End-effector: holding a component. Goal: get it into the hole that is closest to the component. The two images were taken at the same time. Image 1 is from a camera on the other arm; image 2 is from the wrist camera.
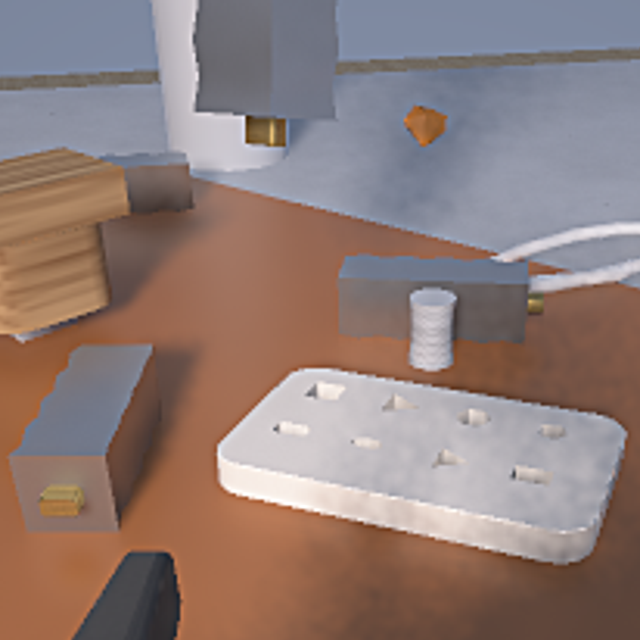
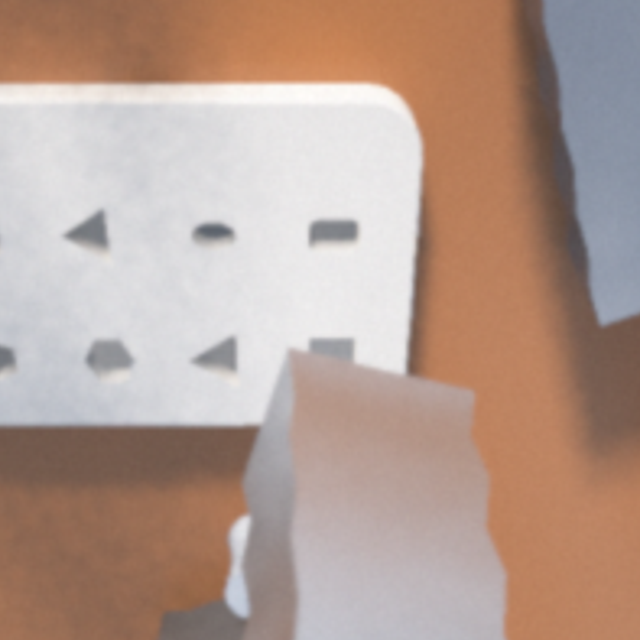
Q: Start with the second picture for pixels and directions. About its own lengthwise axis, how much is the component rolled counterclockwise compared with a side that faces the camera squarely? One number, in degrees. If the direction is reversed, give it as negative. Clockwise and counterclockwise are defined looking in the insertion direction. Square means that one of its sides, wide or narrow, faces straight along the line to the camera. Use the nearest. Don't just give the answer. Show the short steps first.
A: Across its tip, its midline runs from x=317, y=399 to x=382, y=414
Square to the camera, that would run from x=316, y=410 to x=384, y=403
So it's rolled about 22° clockwise
Answer: -22
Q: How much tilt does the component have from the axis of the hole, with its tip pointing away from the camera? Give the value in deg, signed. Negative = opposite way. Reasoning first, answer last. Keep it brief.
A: If it were straight, the component would be seen about 28° from end-on
It's seen about 40° from end-on
Its tail end leans 40 - 28 = 12° away from the camera, so its tip points towards the camera
Answer: -12
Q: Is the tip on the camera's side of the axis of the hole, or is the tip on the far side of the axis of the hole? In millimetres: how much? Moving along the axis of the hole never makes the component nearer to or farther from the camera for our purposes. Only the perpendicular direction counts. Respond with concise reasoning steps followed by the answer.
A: The second picture: tip at x=350, y=407, hole at x=334, y=235
The first picture: tip at x=265, y=145, hole at x=291, y=429
Let g be the gap along the axis, d the offset away from the second picture's camera, and s the offset to the right in the second picture
s ≈ 0.4 mm
In the second picture it looks 18.6 mm out along the axis: 0.33 g + 0.94 d = 18.6
In the first picture it looks 59.3 mm out along the axis: 0.87 g + 0.46 d + 0.17 s = 59.3
Solving: g = 70.8 mm, d = -5.1 mm
Answer: Camera's side, 5.1 mm
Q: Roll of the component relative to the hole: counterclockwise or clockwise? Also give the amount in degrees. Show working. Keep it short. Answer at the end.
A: Across its tip, its midline runs from x=317, y=399 to x=382, y=414
Matched to the hole, that would run from x=316, y=407 to x=384, y=406
So it's rolled about 16° clockwise
Answer: Clockwise, 16 degrees
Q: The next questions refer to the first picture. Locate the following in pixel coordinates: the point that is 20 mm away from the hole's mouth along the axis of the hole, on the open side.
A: x=287, y=357
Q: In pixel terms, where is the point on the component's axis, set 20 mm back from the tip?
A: x=266, y=38
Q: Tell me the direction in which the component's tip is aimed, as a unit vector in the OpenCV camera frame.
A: [-0.06, 0.92, 0.40]
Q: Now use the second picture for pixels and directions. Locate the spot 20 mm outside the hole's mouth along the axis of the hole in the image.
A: x=338, y=281
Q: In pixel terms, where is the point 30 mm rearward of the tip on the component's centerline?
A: x=364, y=602
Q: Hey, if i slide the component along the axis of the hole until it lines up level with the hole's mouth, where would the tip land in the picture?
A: x=334, y=204
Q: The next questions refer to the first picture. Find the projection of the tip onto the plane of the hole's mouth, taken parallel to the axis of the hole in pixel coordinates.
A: x=283, y=438
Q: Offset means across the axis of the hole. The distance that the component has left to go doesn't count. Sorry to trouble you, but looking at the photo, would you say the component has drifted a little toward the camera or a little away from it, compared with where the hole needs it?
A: toward
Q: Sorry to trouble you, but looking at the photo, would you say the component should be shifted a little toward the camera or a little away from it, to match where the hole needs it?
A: away
